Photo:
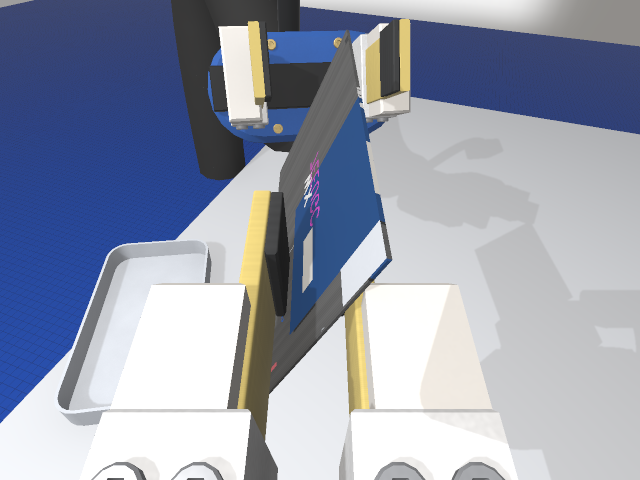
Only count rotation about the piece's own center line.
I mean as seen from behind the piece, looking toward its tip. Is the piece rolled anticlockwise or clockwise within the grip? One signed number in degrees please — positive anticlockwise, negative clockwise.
-25

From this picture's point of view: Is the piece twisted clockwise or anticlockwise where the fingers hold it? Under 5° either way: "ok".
clockwise

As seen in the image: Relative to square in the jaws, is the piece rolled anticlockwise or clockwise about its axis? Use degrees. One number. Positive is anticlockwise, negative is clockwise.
-25

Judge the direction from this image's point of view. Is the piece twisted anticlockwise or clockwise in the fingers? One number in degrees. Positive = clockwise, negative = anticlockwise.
+25
